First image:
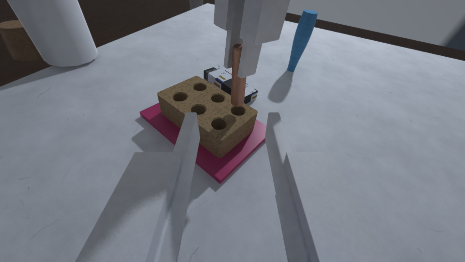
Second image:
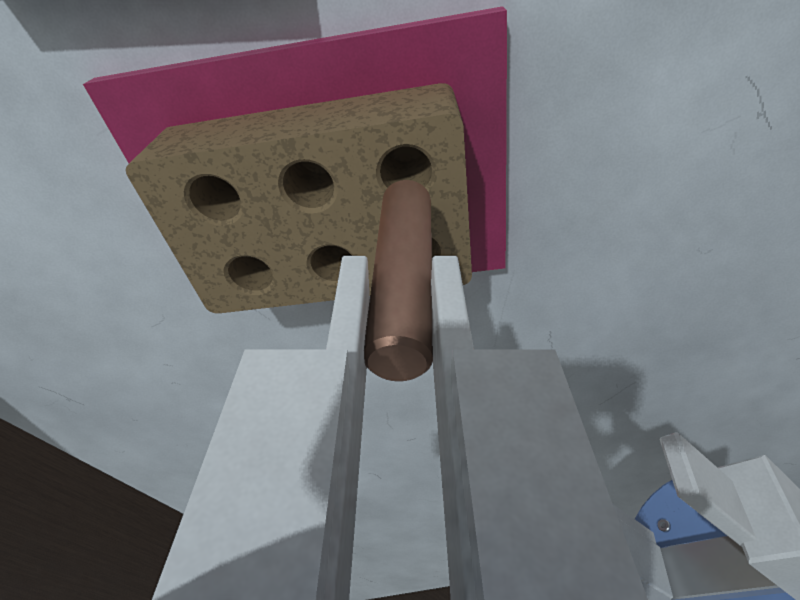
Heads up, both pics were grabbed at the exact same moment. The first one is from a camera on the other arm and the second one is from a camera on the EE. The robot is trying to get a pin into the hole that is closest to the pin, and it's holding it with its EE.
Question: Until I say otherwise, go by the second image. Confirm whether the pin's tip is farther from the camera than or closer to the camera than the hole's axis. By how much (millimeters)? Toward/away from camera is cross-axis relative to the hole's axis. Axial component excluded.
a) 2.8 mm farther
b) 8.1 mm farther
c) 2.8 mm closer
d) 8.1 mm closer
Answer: a

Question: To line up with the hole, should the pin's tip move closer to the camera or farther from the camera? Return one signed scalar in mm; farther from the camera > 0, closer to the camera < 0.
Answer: -2.8

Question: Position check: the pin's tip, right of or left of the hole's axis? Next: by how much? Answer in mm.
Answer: 0.0 mm

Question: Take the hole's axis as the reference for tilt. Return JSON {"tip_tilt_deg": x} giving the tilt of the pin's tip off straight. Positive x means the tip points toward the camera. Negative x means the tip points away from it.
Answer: {"tip_tilt_deg": 3}

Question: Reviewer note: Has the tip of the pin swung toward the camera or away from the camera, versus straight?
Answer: The tip has swung 3° toward the camera.
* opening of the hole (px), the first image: (237, 110)
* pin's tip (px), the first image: (237, 103)
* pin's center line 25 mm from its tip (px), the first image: (238, 82)
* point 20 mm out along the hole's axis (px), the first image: (240, 95)
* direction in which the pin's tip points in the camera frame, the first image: [-0.04, 0.70, 0.71]
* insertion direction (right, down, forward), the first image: [-0.10, 0.70, 0.71]
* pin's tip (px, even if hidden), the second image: (406, 199)
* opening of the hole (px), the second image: (406, 173)
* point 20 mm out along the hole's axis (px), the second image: (406, 206)
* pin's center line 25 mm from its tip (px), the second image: (403, 253)
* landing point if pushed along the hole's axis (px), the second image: (406, 182)
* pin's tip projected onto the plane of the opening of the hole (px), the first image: (236, 111)
